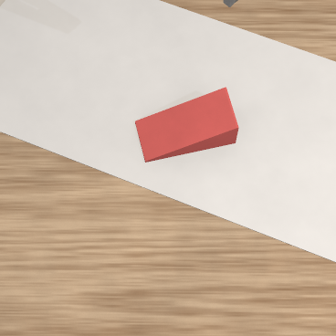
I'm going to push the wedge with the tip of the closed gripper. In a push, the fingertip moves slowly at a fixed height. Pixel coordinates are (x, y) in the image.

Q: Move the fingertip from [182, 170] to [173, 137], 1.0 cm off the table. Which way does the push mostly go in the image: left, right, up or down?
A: up

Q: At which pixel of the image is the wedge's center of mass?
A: [198, 124]

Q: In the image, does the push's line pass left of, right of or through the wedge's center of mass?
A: Left of it

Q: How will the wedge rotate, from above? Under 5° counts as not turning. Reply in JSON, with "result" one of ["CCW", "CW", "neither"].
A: {"result": "CW"}
